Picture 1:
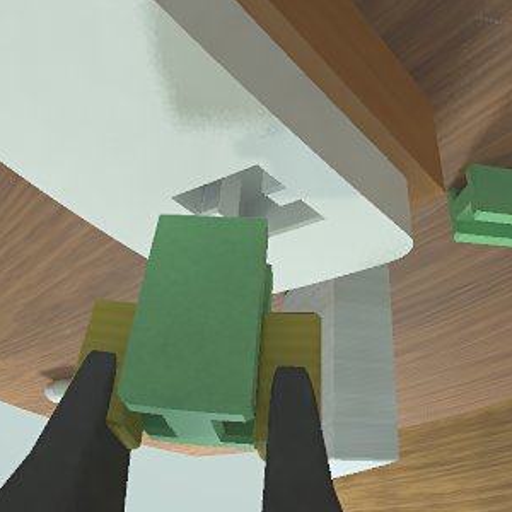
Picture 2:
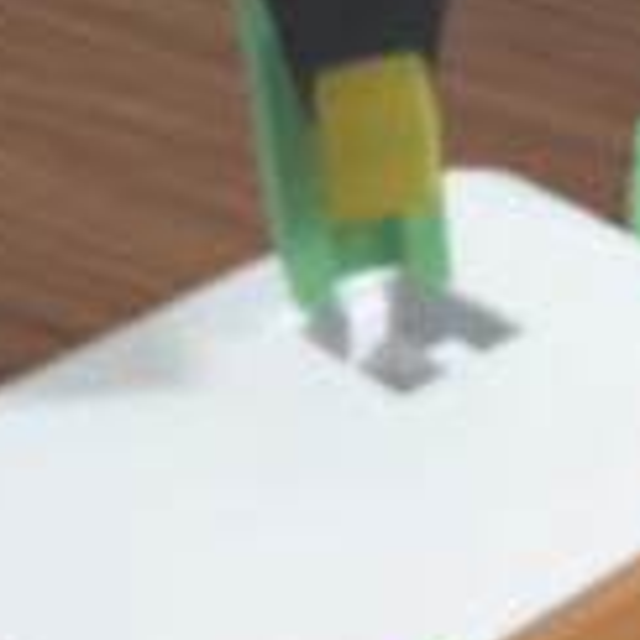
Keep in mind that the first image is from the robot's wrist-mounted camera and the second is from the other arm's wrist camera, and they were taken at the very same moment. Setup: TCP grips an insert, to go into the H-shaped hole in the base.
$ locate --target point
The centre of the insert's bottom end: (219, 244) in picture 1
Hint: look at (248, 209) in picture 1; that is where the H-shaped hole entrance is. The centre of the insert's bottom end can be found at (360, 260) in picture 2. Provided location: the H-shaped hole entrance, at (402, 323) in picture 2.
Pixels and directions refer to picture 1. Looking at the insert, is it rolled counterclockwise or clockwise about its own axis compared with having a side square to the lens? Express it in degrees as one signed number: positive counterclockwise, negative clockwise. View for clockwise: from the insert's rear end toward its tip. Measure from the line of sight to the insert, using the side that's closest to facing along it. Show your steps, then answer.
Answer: Across its tip, its midline runs from (175, 242) to (264, 246)
Square to the camera, that would run from (175, 236) to (264, 252)
So it's rolled about 12° counterclockwise
Final answer: 12
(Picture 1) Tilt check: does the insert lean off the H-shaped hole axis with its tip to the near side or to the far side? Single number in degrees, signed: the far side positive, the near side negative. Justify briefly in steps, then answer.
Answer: If it were straight, the insert would be seen about 62° from end-on
It's seen about 54° from end-on
Its rear end leans 62 - 54 = 8° to the near side, so its tip points to the far side
Final answer: 8
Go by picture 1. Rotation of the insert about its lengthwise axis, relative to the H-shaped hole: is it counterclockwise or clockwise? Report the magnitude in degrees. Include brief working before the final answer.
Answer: Across its tip, its midline runs from (175, 242) to (264, 246)
Matched to the H-shaped hole, that would run from (187, 257) to (255, 230)
So it's rolled about 34° clockwise
Final answer: 34 degrees clockwise
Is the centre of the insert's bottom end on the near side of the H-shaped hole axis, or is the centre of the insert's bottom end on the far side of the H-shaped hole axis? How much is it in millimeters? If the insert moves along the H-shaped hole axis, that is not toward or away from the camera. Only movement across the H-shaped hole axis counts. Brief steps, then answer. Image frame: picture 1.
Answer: Picture 1: tip at (219, 244), H-shaped hole at (248, 209)
Picture 2: tip at (360, 260), H-shaped hole at (402, 323)
Let g be the gap along the axis, d the offset away from picture 1's camera, and s the offset to the right in picture 1
s ≈ -3.6 mm
In picture 1 it looks 5.5 mm out along the axis: 0.85 g + 0.53 d + 0.01 s = 5.5
In picture 2 it looks -4.2 mm across the axis (right is positive): 1.0 d - 0.06 s = -4.2
Solving: g = 9.3 mm, d = -4.4 mm
Final answer: 4.4 mm to the near side
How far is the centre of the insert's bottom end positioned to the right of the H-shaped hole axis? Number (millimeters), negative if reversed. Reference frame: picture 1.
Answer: -3.6
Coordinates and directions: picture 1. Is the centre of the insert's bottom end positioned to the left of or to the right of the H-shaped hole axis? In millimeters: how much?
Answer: 3.6 mm left
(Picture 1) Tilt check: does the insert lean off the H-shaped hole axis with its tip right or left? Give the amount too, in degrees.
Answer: 1 degree right
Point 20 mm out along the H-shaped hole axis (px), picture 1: (237, 329)
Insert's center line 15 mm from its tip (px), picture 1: (205, 337)
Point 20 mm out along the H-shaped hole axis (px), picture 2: (413, 136)
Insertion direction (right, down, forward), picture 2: [-0.01, 0.74, 0.67]
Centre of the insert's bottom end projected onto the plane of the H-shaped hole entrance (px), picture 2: (356, 344)
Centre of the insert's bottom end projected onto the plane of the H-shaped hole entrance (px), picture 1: (226, 191)
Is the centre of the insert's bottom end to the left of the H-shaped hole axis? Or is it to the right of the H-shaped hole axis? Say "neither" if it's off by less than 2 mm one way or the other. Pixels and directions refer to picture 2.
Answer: Left
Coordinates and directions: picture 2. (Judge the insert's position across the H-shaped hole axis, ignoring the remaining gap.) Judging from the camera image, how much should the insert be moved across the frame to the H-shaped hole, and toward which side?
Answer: 4.2 mm toward the right
